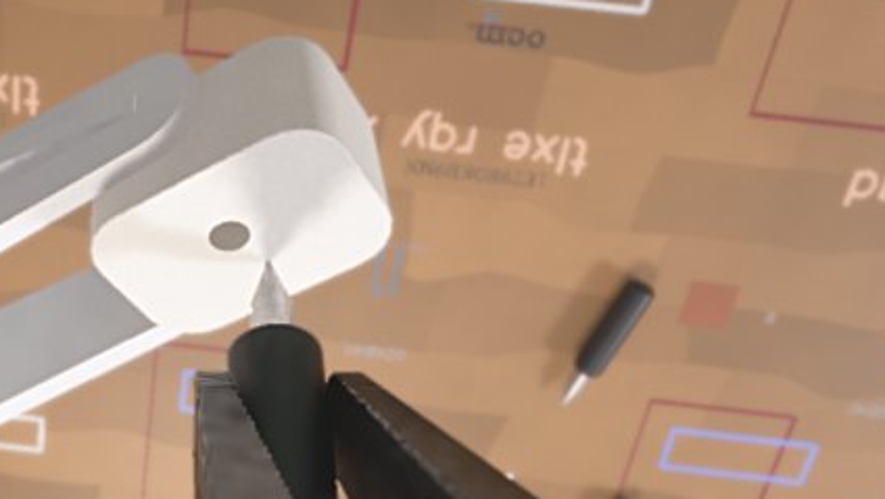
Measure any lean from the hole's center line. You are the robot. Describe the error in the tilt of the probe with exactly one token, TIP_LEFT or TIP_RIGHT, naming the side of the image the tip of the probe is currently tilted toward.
TIP_RIGHT

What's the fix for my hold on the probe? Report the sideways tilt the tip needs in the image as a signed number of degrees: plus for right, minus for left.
-2°

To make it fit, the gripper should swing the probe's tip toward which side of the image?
Left

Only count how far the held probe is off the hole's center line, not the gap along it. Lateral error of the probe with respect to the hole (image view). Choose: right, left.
Right

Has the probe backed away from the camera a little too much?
Yes

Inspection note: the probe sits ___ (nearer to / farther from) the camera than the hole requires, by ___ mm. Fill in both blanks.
Farther from, 5.6 mm

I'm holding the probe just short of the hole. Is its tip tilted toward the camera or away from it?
Away from the camera.

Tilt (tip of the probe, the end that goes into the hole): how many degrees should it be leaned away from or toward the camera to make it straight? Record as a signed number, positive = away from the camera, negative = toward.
-6°
